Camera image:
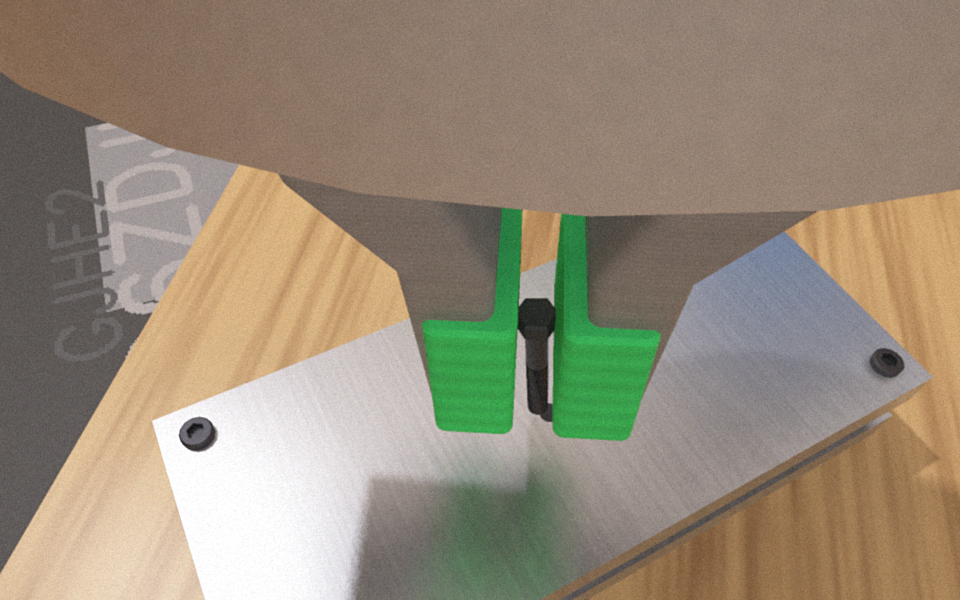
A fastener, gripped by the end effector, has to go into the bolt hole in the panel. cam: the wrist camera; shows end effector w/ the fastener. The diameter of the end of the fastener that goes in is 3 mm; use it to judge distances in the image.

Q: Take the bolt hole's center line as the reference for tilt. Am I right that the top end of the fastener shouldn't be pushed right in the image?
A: No

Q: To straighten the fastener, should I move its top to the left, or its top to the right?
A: Top to the right

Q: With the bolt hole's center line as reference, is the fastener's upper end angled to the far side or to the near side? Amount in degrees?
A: 0°

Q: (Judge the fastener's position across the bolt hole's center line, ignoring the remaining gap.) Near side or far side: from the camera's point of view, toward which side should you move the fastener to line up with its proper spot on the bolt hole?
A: Far side

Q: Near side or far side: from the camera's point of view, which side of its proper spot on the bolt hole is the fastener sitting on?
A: Near side
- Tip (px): (537, 406)
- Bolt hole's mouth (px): (549, 412)
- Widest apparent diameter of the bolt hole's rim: 21 px
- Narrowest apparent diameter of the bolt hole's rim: 19 px
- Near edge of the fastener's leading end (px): (535, 415)
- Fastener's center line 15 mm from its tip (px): (536, 345)
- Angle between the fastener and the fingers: 3°
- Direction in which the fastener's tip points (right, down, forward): [0.07, 0.62, 0.78]
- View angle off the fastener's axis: 30°
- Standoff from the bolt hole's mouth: 11.5 mm
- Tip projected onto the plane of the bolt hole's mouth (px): (530, 442)
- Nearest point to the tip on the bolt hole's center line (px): (558, 375)
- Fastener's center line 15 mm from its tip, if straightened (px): (550, 348)
